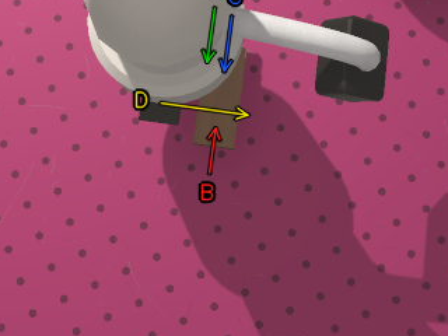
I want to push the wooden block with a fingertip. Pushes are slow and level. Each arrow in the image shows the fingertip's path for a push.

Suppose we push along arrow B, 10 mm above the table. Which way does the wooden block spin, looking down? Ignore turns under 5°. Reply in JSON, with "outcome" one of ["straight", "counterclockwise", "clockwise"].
{"outcome": "straight"}
